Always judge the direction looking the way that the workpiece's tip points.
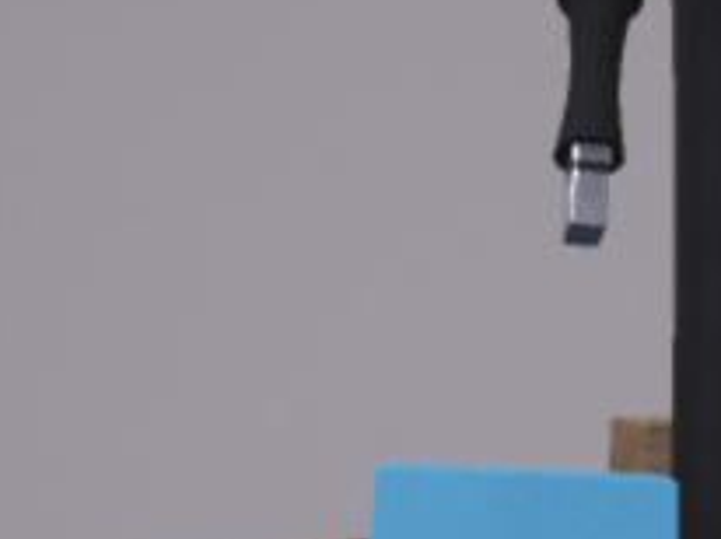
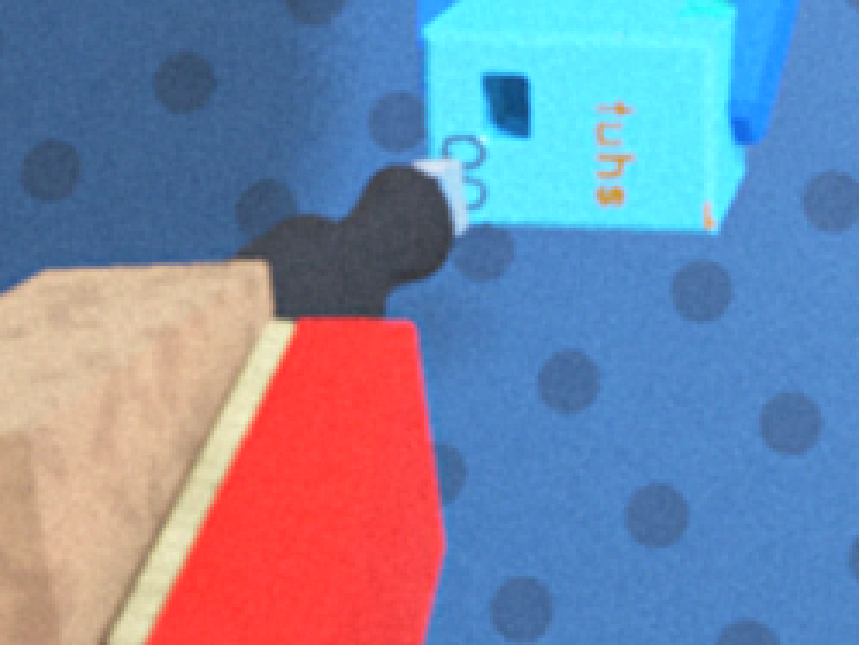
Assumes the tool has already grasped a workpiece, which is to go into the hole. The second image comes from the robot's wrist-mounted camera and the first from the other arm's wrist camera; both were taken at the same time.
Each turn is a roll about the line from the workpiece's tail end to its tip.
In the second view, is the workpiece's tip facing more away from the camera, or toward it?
Away
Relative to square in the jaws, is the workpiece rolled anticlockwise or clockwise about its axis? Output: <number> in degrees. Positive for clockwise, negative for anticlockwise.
-5
